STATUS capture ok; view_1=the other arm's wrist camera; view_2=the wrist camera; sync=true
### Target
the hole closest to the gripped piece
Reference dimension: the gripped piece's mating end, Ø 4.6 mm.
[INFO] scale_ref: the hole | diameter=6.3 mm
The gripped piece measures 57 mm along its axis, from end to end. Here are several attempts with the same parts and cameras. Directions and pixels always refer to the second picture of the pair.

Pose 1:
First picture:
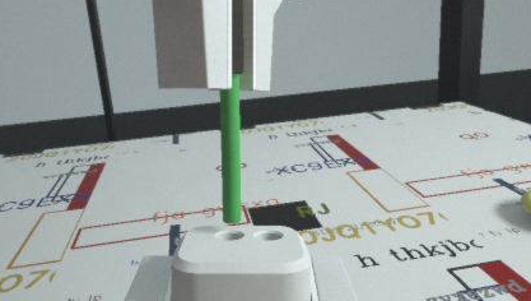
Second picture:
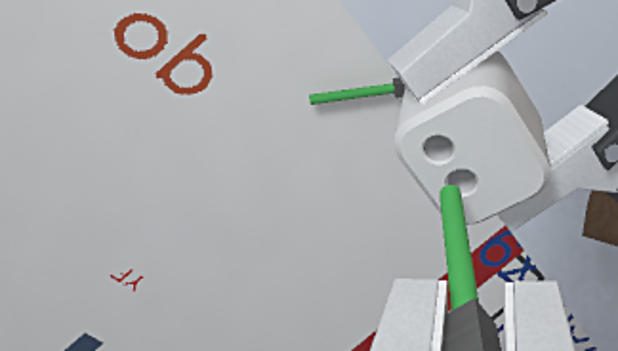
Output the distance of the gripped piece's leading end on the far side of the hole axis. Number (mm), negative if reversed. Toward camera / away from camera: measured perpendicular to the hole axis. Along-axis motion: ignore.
1
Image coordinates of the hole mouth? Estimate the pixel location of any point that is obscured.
(461, 182)

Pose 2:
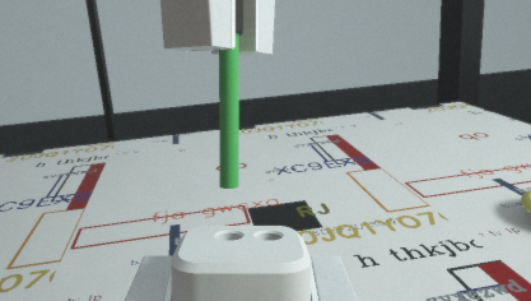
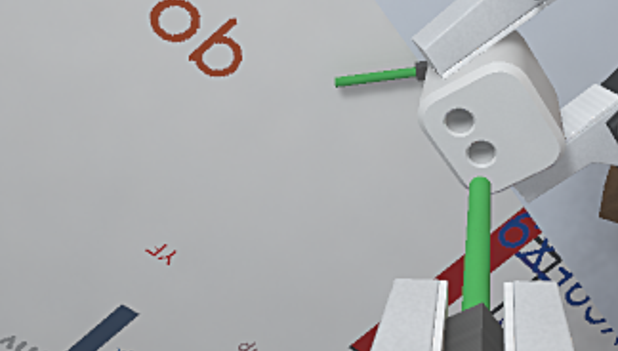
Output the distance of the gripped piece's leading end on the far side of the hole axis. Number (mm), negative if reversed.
0
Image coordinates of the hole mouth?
(481, 154)
